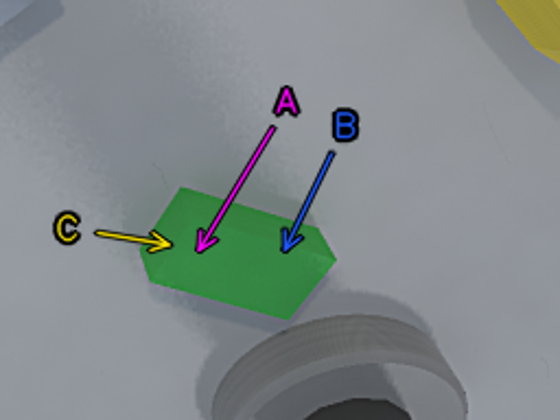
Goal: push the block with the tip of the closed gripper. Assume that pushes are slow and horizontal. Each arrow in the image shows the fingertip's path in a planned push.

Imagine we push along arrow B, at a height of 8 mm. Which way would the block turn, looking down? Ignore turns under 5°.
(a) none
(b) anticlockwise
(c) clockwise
c
